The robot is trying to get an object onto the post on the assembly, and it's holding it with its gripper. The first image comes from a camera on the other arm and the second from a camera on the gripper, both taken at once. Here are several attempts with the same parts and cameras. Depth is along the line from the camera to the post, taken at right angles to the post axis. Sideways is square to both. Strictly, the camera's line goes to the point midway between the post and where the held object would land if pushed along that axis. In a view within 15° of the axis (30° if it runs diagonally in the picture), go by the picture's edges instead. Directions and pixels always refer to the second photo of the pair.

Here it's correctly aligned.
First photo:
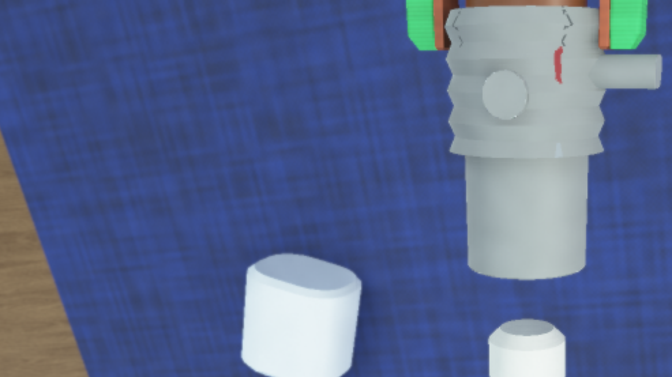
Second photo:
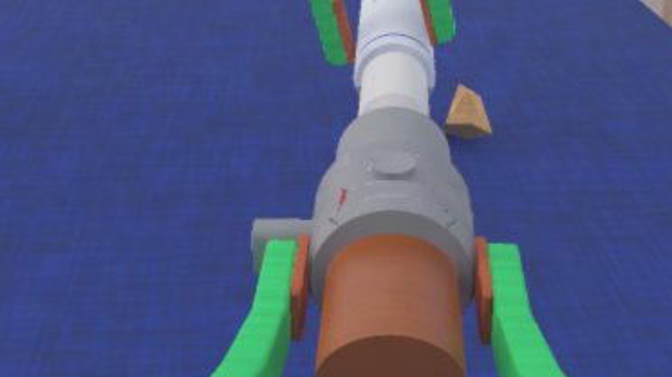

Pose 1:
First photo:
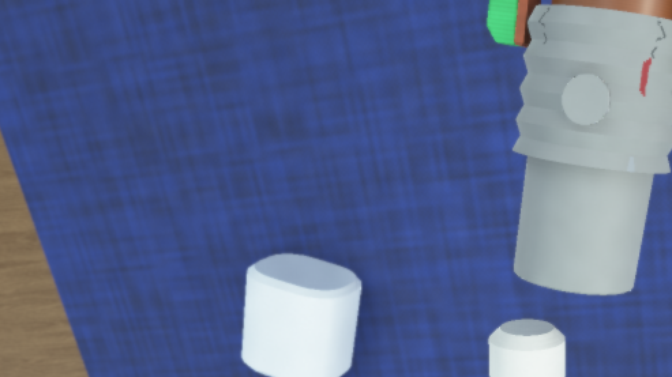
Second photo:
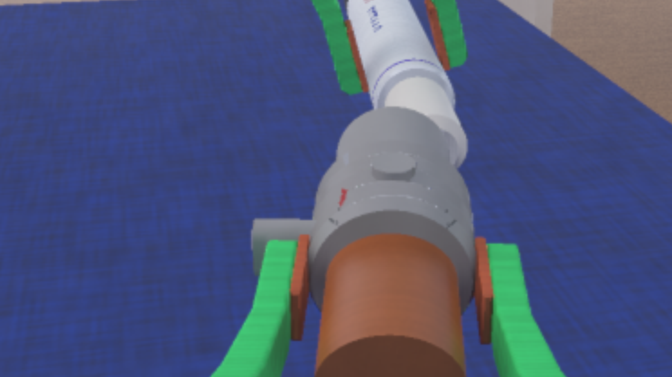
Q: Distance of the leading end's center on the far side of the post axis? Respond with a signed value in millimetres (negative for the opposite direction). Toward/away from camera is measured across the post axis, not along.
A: -6

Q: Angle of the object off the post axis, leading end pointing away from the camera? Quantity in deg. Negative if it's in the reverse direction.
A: -1

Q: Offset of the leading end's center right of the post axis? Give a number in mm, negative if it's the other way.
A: -7

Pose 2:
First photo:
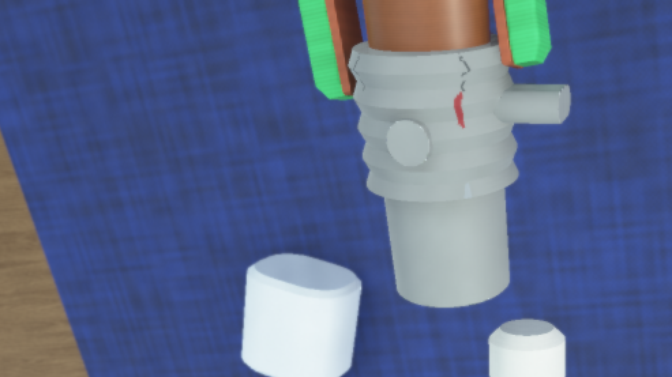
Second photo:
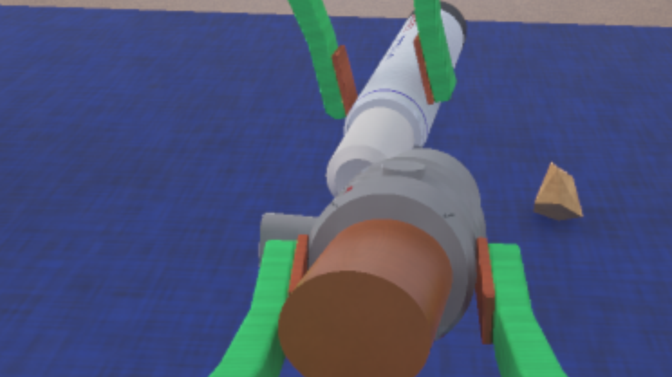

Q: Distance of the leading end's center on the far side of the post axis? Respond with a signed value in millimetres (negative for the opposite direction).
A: -5

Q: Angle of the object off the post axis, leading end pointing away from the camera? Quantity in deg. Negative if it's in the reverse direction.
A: +9

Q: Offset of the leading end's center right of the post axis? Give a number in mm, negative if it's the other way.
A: +12

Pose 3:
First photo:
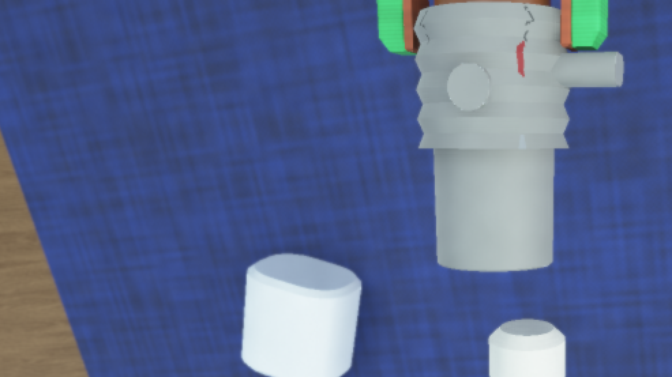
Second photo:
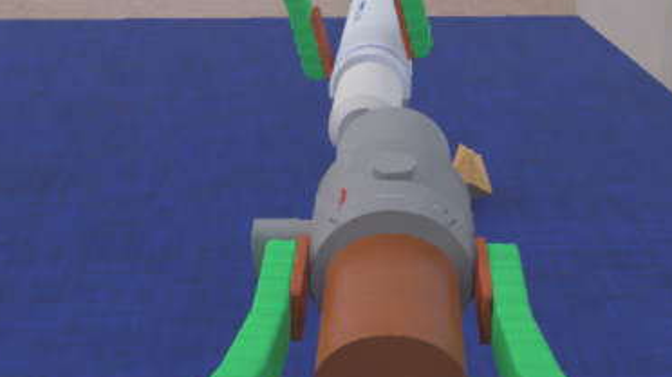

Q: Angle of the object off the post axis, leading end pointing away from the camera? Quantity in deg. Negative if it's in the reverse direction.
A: -5

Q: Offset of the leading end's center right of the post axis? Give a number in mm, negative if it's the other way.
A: +6
